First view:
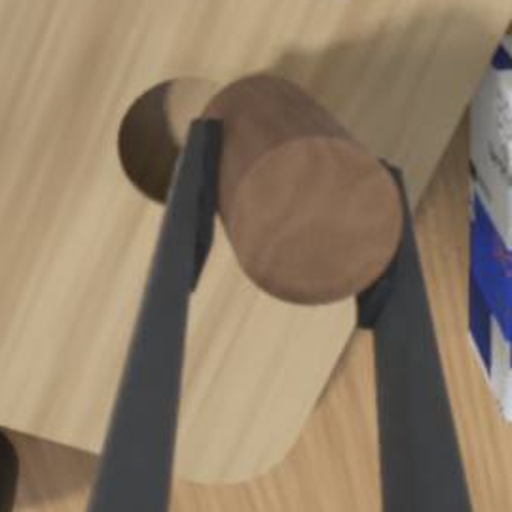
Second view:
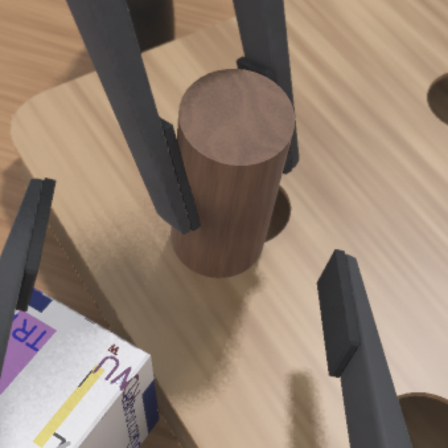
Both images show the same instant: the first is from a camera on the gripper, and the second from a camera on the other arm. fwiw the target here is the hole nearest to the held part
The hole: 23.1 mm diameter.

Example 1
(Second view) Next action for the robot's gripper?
Swing the held part's rear end 5° to the left and 9° away from the viewer, pivoting on its tip. Move the held part 0.006 m to the right and 0.010 m away from the viewer. Then push it straight in.
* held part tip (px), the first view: x=262, y=142
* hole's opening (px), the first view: x=190, y=145
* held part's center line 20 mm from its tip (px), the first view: x=281, y=171
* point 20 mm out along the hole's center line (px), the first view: x=192, y=196
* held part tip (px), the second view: x=217, y=235
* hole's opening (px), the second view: x=242, y=207
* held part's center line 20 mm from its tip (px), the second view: x=225, y=190
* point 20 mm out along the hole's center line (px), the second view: x=243, y=150
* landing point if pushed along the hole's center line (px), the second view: x=217, y=240
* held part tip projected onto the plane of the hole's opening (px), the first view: x=261, y=137
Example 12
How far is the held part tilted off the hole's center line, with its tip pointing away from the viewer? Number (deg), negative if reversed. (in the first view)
9
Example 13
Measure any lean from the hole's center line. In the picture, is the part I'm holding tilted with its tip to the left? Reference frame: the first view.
Yes
